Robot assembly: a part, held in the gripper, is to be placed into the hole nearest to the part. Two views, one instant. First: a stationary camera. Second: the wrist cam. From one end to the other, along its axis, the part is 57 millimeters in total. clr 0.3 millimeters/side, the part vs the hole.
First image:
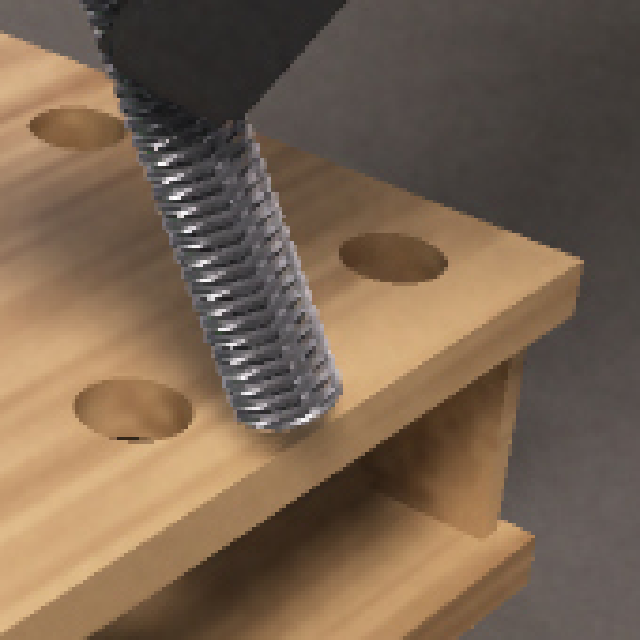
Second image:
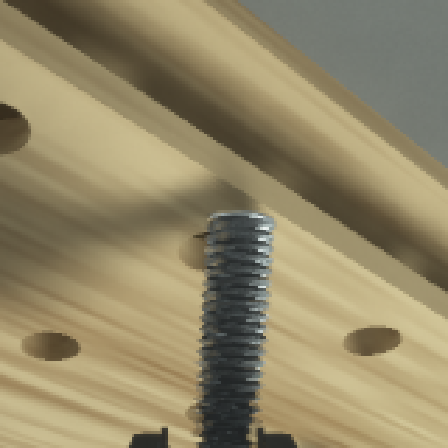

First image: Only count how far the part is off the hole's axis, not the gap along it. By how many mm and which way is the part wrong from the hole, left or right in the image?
13.5 mm right

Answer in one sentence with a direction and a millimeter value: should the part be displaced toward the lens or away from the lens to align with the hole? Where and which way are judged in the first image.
It should be displaced 1.5 mm away from the lens.

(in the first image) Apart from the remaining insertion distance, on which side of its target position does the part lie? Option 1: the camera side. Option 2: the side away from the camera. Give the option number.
1

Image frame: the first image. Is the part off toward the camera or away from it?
toward

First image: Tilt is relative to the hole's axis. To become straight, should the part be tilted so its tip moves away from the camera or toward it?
It should be tilted so its tip moves away from the camera.

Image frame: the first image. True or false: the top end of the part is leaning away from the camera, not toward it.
True

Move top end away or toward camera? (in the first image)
toward

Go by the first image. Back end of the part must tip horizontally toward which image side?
Right

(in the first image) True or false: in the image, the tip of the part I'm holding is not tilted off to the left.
True
